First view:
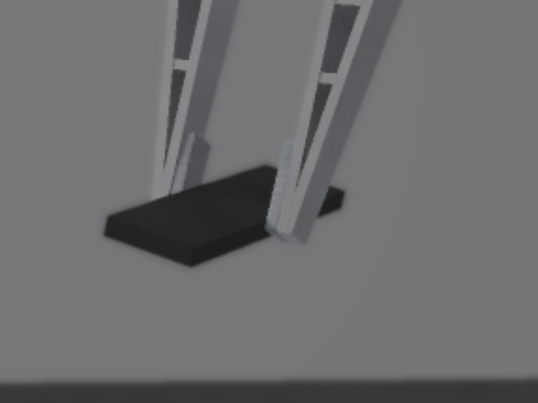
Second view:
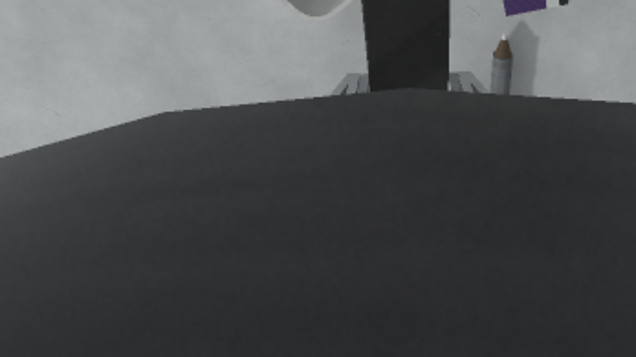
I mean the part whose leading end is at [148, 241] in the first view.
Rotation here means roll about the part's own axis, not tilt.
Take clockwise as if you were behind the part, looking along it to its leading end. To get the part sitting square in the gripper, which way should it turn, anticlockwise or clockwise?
Clockwise
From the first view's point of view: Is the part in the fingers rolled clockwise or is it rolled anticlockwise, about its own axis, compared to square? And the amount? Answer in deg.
11.5° clockwise
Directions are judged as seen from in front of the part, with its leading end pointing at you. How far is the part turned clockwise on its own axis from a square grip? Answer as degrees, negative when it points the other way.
11.5
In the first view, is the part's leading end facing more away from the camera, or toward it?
Toward
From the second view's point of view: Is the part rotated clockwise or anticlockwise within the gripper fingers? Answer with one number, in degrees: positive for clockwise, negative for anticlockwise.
-11.5
